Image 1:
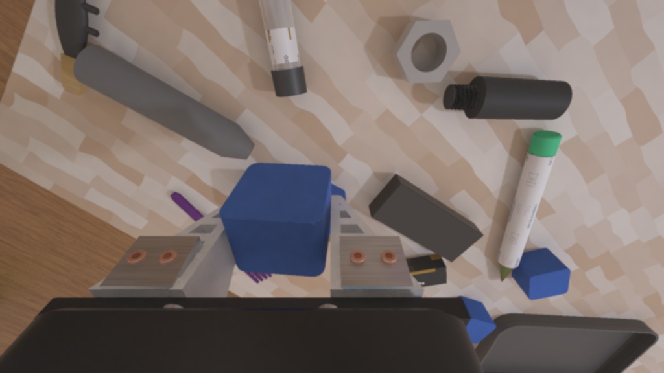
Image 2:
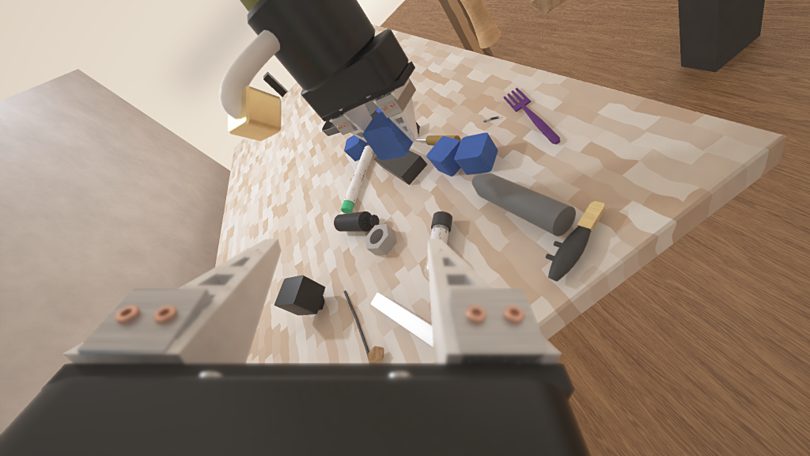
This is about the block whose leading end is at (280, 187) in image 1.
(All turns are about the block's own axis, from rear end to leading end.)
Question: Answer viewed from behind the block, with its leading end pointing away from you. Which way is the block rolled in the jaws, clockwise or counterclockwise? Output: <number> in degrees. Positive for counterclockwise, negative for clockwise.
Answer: 5.1

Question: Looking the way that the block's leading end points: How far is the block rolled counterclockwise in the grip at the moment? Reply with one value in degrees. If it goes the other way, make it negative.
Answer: 5.1

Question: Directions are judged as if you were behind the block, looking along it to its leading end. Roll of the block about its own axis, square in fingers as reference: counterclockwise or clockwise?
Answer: Counterclockwise

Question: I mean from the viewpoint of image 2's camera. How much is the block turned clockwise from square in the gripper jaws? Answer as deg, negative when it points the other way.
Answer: 5.1

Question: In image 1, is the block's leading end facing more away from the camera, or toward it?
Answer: Toward

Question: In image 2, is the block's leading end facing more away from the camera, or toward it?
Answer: Toward
